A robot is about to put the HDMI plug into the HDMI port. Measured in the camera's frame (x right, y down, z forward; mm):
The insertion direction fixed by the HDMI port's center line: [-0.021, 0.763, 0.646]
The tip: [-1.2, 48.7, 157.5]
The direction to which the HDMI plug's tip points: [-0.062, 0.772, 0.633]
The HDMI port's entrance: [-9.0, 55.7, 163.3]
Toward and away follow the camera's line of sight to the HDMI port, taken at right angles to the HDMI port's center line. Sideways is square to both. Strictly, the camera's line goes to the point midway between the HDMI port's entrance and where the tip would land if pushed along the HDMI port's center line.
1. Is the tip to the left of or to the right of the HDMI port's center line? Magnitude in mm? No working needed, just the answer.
right, 7.6 mm
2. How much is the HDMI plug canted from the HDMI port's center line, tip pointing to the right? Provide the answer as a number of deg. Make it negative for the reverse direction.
-2
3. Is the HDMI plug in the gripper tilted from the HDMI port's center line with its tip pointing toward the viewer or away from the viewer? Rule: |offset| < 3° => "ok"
ok
